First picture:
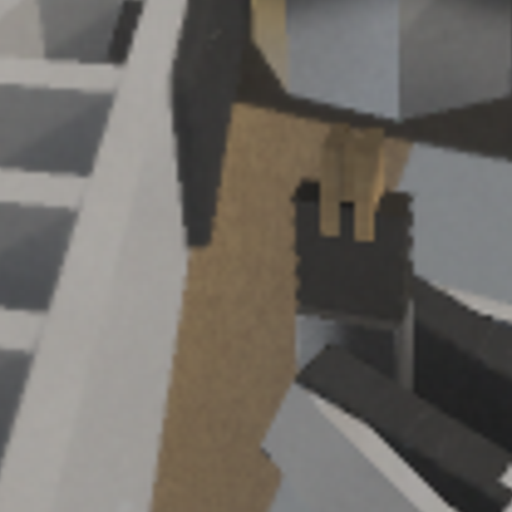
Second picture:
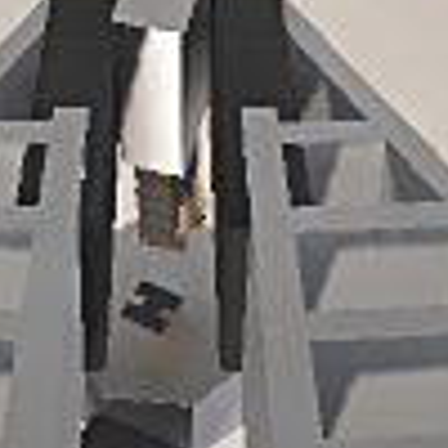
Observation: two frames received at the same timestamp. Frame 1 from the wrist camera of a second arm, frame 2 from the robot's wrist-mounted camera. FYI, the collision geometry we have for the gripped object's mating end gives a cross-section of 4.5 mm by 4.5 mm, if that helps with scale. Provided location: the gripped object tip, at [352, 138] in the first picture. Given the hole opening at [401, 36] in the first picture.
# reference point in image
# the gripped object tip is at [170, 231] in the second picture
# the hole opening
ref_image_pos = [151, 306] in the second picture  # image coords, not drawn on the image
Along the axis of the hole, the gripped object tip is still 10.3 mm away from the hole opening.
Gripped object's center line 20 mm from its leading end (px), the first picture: [354, 312]
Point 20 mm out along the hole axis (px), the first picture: [399, 227]
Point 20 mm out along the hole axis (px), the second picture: [147, 211]
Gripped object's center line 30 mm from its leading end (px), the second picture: [165, 50]
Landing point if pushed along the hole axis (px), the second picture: [171, 278]
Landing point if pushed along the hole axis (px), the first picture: [351, 36]
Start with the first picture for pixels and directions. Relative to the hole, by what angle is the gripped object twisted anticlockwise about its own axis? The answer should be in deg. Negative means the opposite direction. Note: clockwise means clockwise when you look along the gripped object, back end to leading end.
+13
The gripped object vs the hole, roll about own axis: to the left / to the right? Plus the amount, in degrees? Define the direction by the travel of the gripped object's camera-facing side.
Left, 13°
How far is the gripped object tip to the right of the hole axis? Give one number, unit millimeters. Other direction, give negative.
-4.0
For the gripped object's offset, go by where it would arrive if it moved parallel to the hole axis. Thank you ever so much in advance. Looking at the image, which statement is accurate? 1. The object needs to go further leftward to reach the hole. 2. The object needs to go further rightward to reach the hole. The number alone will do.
2
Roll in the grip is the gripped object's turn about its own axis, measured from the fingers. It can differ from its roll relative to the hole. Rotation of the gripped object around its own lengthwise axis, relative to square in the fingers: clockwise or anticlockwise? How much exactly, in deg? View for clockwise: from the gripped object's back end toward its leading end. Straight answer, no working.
Clockwise, 16°
